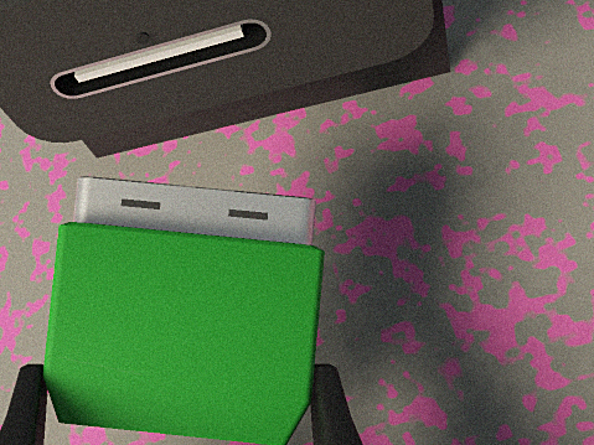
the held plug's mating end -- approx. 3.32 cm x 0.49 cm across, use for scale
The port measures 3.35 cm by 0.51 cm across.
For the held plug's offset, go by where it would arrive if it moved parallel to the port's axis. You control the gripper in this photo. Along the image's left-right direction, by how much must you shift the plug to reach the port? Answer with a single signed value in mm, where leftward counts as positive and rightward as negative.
+5.4 mm

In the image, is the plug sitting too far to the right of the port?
Yes

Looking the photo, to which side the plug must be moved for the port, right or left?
Left

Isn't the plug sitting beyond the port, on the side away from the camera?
Yes

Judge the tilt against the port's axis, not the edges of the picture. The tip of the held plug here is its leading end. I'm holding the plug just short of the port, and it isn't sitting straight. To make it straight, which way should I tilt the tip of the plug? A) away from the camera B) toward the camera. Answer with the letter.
A

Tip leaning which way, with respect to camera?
Toward the camera.

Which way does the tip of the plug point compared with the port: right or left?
Right

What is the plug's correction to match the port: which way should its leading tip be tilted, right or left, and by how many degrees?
Left, 7 degrees

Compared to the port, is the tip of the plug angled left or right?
Right.
